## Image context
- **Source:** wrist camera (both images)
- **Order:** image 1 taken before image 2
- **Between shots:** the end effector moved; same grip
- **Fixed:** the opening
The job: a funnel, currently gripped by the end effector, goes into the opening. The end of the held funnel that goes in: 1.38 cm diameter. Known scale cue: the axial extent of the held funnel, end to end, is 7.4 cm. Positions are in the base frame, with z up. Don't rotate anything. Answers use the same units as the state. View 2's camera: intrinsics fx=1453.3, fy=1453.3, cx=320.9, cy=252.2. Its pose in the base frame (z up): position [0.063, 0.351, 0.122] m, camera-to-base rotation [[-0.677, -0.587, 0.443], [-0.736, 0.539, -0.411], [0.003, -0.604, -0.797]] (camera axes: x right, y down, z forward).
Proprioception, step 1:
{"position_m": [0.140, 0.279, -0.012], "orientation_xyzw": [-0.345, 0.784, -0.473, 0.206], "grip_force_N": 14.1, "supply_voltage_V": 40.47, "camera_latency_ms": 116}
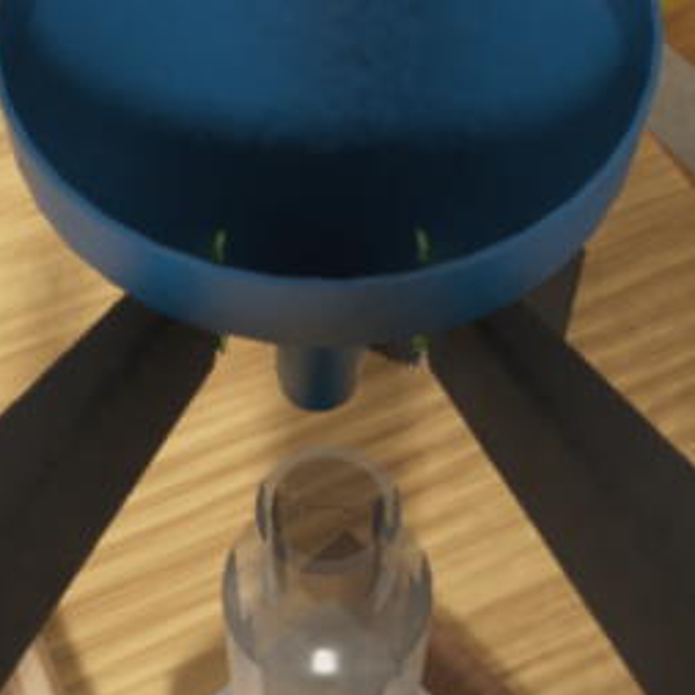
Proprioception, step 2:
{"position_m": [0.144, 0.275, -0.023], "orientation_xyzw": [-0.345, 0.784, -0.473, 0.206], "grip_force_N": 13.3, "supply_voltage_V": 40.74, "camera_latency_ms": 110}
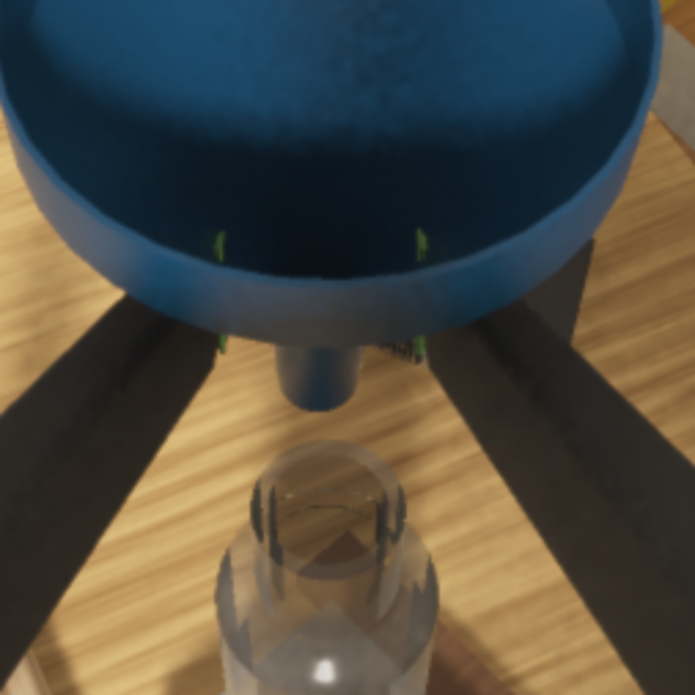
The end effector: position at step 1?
[0.140, 0.279, -0.012]
